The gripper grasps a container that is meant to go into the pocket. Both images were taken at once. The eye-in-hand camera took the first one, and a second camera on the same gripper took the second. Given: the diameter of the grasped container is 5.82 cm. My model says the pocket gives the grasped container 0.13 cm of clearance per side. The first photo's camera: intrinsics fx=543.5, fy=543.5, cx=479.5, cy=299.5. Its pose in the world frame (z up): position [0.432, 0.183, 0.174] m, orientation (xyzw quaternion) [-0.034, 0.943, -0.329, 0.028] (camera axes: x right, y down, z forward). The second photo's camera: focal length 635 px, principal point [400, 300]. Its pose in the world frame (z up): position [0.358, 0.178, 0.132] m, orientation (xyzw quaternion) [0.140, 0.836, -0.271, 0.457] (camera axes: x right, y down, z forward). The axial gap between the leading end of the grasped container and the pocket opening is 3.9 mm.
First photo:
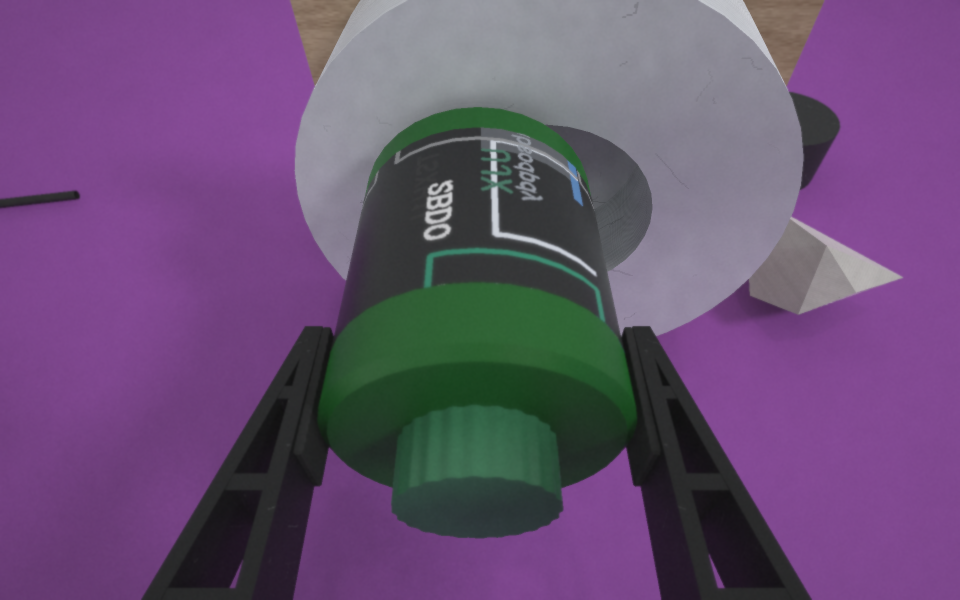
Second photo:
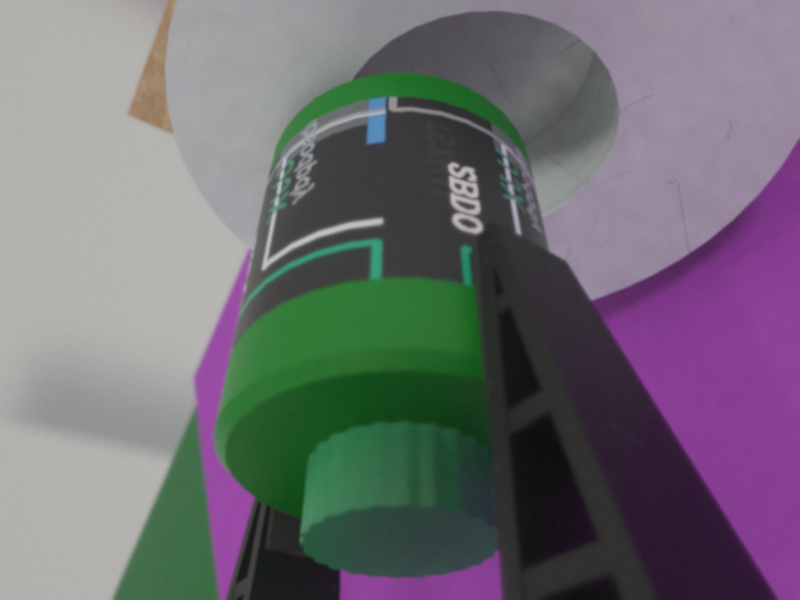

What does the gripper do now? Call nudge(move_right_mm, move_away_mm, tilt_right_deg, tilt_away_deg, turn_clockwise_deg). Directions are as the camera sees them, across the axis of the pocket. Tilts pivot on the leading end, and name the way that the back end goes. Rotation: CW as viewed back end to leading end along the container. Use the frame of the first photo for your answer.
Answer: nudge(17.1, 7.8, -5, 2, 0)
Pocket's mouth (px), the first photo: [539, 219]
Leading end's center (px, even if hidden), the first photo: [478, 203]
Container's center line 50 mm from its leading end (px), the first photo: [477, 358]
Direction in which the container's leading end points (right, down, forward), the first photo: [0.00, -0.76, 0.65]
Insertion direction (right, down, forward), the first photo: [0.08, -0.78, 0.62]
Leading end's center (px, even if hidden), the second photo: [400, 185]
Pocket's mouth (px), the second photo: [475, 142]
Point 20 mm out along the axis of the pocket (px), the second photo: [480, 209]
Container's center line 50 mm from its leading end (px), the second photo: [400, 367]
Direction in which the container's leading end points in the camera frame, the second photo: [0.00, -0.76, 0.65]
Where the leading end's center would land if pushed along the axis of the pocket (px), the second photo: [400, 174]
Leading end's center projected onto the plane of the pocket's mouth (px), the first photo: [479, 193]
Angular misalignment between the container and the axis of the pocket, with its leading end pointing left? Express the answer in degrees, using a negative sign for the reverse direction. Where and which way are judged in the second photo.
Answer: +1
